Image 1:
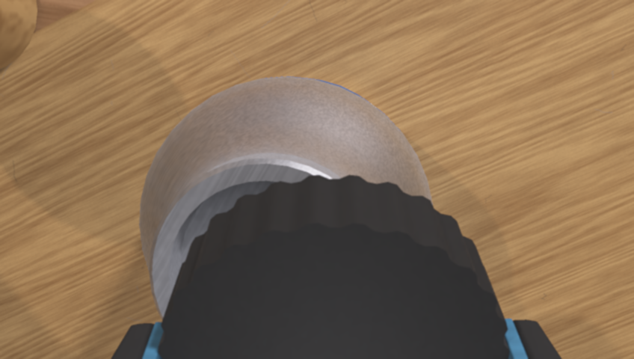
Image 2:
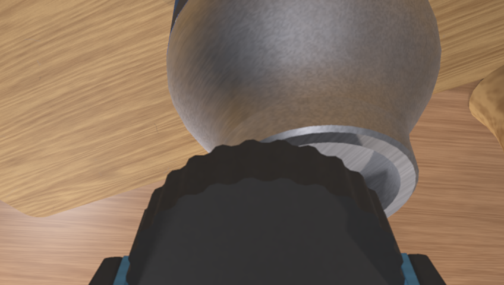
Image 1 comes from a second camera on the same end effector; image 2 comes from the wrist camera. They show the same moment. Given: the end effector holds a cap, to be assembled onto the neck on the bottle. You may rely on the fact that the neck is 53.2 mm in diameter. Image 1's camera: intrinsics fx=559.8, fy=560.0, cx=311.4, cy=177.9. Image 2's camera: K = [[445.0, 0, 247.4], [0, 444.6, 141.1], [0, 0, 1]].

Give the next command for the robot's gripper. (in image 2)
Swing the cap's rear end 20° farther from the camera, pivoting on its leading end. Move the cap 14.6 mm right and 2.2 mm farther from the camera. Then push it straight on.
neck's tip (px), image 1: [265, 277]
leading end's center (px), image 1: [331, 308]
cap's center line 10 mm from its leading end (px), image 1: [332, 347]
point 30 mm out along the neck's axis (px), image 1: [242, 338]
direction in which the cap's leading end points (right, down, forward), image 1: [0.02, -0.50, 0.87]
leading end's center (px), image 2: [263, 245]
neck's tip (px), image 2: [316, 194]
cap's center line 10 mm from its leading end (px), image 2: [264, 276]
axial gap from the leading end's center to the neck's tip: 14.6 mm
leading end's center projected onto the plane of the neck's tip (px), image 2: [261, 194]
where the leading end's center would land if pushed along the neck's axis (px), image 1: [332, 281]

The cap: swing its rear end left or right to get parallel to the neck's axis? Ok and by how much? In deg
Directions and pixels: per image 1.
6° left
